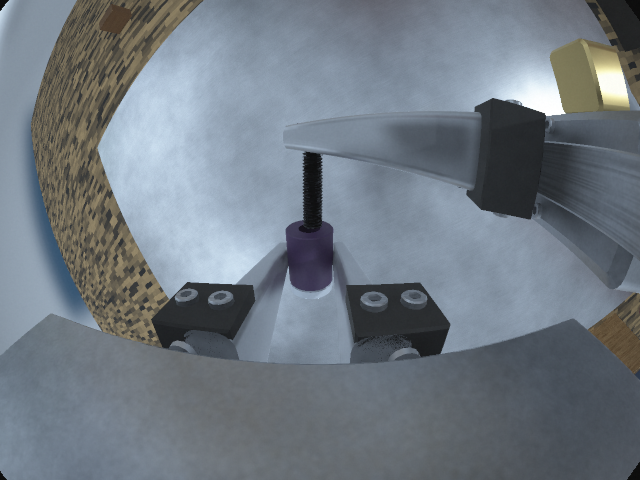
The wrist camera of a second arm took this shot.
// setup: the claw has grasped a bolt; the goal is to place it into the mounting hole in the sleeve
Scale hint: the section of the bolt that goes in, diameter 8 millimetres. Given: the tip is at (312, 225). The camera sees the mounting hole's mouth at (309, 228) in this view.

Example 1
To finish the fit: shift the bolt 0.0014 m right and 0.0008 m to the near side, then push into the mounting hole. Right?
No. That move goes the wrong way. Tilt the bolt's tail end 3° to the near side, pivoting on its tip. Move the bolt 0.0014 m left and 0.0008 m to the near side. Then guide it straight in.

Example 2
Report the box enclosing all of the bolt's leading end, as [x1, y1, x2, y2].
[303, 222, 322, 229]

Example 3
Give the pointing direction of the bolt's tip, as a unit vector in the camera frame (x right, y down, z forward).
[0.00, 0.91, 0.41]

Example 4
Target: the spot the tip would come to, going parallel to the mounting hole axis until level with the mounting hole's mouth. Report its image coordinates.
(312, 227)
